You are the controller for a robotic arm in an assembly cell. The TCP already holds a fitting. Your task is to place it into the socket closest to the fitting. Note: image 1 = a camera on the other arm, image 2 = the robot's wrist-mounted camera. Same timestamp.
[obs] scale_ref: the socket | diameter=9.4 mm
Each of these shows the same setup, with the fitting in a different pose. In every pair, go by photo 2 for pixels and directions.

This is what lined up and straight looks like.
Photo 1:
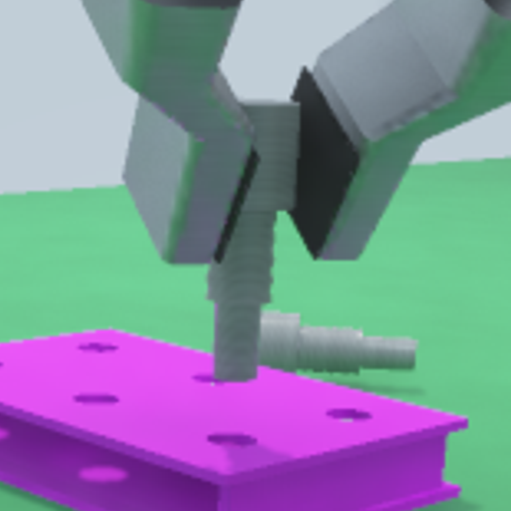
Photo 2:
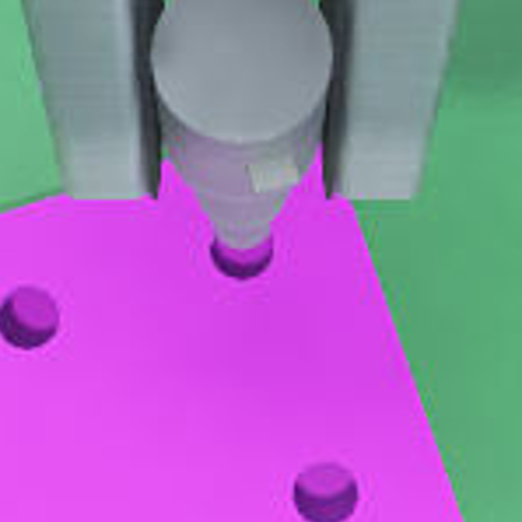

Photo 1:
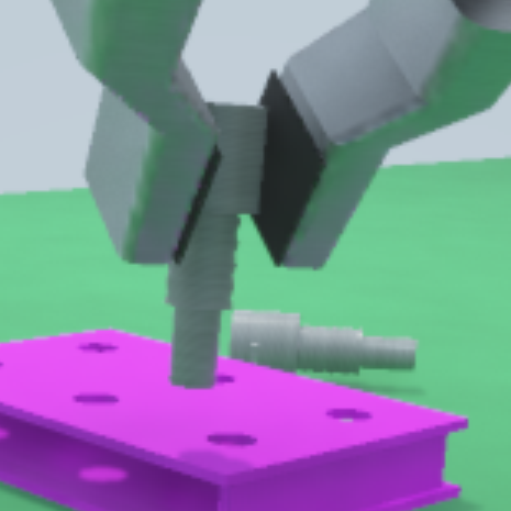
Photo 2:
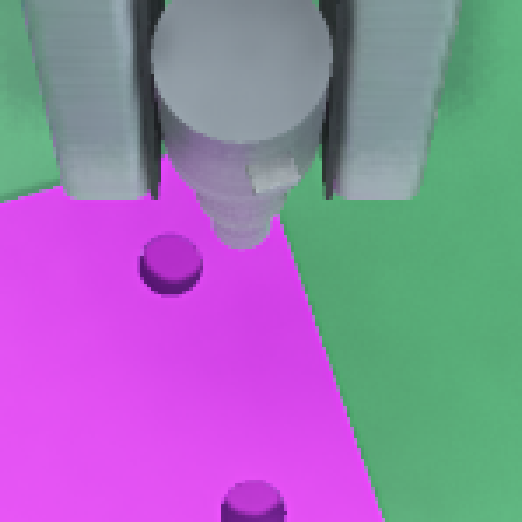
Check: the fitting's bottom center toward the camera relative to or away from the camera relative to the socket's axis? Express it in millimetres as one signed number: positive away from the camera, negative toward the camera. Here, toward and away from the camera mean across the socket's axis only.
3
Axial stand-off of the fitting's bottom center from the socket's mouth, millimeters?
11 mm

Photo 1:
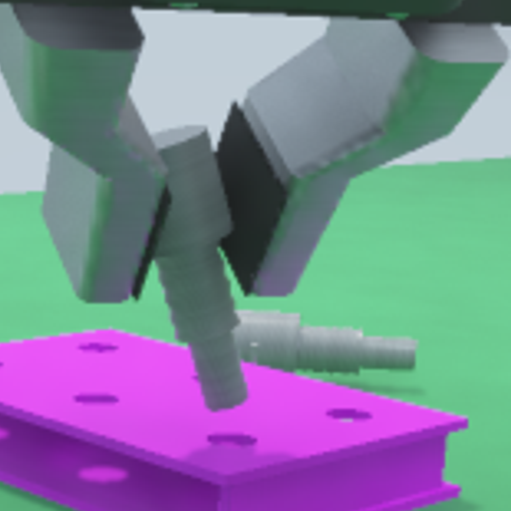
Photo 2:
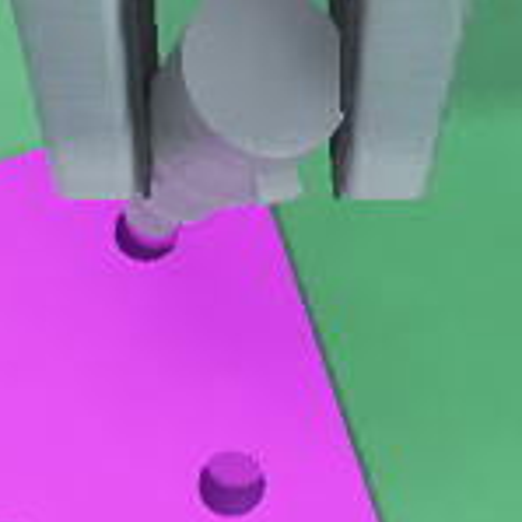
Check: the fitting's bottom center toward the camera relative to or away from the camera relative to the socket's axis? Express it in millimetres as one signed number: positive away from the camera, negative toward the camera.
0
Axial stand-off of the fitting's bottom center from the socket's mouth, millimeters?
7 mm

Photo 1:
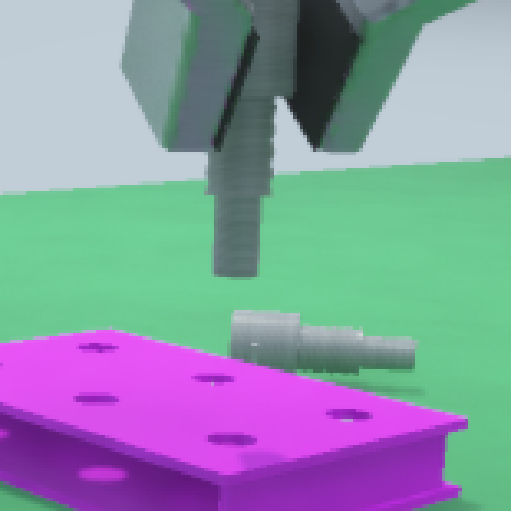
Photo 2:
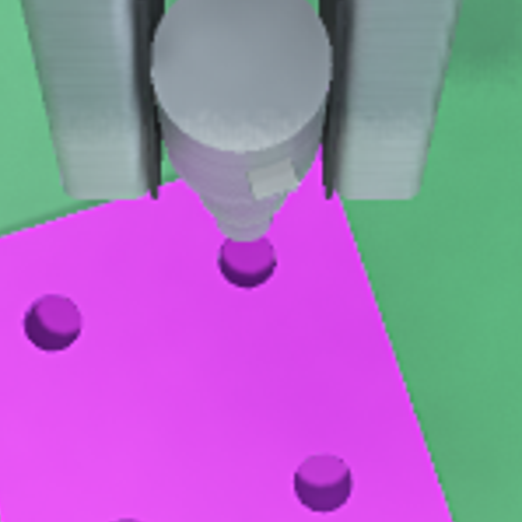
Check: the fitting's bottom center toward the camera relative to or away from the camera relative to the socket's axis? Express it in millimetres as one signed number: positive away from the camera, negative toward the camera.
-3
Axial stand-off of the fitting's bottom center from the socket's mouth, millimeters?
29 mm

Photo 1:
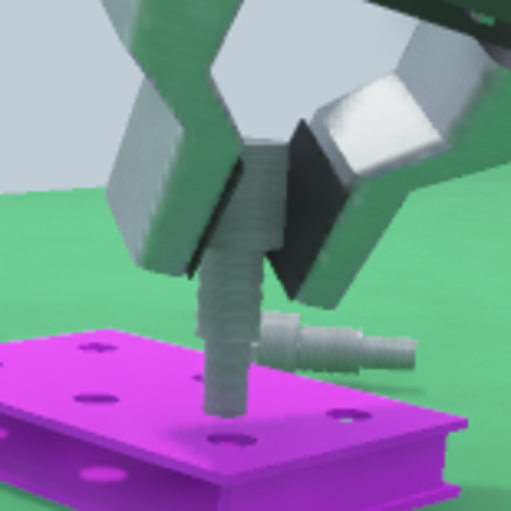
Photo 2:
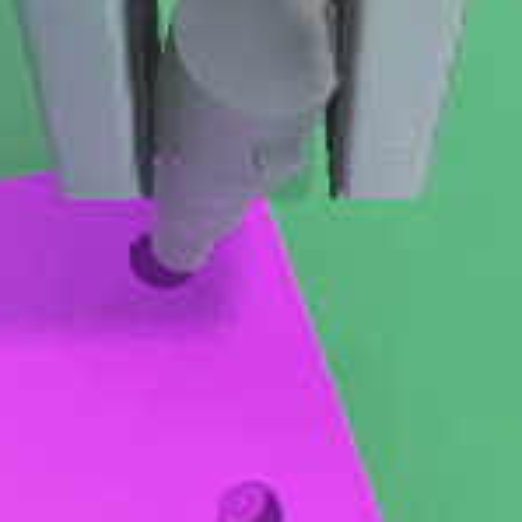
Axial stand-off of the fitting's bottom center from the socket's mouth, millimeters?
5 mm
